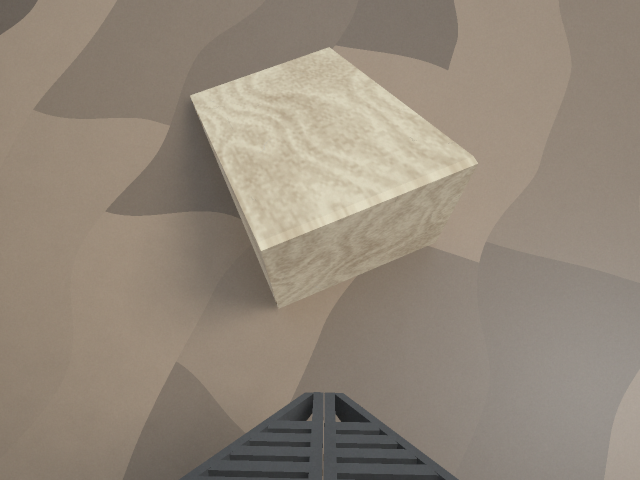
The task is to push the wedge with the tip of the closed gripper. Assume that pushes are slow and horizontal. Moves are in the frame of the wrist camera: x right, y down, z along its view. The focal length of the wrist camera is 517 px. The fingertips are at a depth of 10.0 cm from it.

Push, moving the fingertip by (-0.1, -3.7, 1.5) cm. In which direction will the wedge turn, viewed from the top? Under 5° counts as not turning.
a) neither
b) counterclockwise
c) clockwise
a
